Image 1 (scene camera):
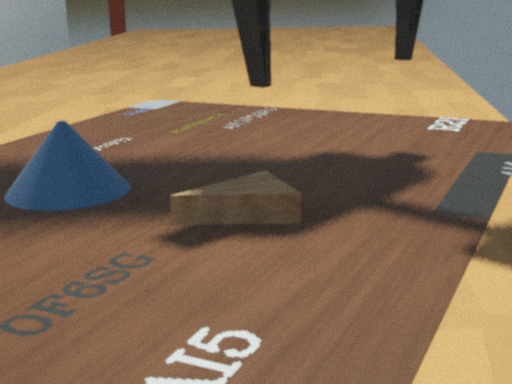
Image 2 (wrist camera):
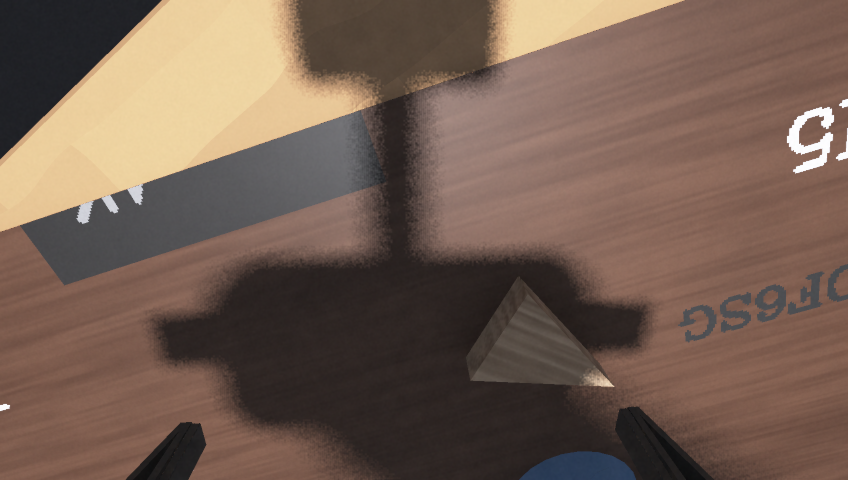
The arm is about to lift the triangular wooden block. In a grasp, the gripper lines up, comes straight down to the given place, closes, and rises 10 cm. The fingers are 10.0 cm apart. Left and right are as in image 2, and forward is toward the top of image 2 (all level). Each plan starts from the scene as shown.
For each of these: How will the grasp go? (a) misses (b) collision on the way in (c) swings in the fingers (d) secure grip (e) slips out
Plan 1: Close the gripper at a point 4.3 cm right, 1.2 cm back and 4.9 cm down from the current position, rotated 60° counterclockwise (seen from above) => d
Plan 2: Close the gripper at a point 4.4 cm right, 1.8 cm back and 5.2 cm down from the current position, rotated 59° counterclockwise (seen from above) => d
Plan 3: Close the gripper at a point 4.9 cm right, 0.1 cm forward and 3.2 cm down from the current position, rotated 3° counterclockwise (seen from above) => a
